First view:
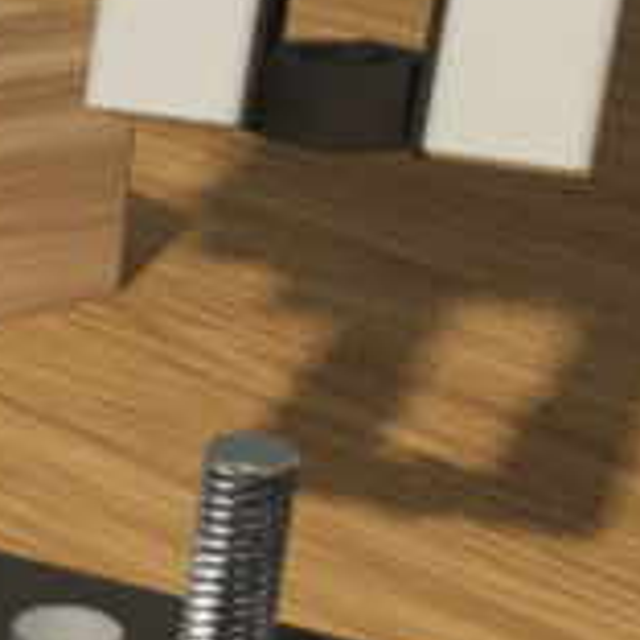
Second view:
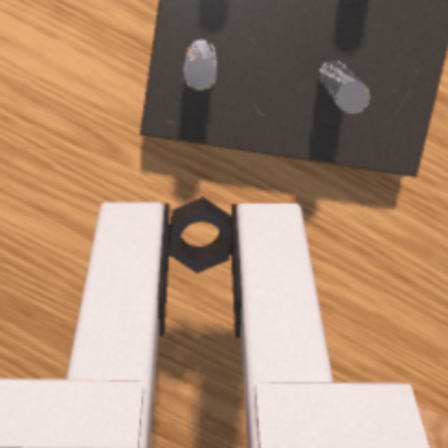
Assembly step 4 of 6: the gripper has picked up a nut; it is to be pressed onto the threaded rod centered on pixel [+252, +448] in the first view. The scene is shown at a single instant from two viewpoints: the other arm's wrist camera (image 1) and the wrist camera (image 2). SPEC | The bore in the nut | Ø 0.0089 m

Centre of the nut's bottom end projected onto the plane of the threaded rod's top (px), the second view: [200, 196]
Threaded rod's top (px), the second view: [200, 74]
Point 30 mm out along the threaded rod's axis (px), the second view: [198, 107]

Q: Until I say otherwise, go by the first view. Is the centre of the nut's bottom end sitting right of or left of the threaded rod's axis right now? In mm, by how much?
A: Right, 3.8 mm

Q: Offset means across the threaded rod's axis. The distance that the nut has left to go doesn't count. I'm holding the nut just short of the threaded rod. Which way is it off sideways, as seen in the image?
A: Right.
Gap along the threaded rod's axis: 17.6 mm
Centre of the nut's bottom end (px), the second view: [199, 227]
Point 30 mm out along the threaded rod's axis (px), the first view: [301, 71]

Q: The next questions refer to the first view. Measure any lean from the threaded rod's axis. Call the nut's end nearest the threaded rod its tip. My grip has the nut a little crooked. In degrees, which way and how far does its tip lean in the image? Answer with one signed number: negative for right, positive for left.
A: -4°

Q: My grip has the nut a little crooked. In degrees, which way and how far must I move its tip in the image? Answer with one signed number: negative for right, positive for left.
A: 4°

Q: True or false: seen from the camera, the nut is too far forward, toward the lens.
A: False

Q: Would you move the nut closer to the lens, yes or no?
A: Yes
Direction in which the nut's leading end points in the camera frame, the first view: [0.00, 0.88, 0.47]
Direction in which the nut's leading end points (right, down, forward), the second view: [-0.04, -0.23, 0.97]
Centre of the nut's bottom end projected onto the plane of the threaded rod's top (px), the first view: [313, 330]
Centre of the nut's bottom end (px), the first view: [340, 135]
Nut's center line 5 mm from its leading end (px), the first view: [344, 76]
